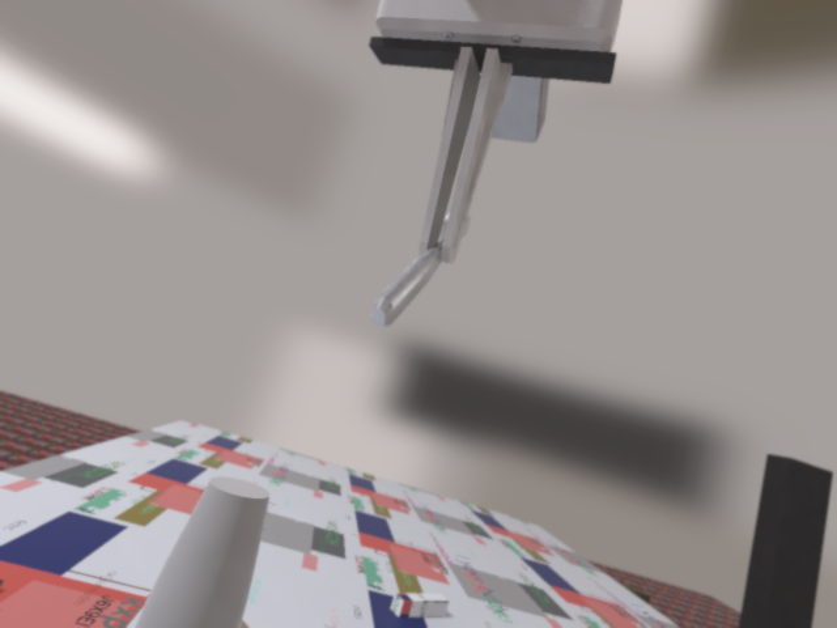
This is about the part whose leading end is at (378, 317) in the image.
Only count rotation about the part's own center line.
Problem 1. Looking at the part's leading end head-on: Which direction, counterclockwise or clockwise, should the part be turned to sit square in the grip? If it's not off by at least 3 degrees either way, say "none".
Counterclockwise
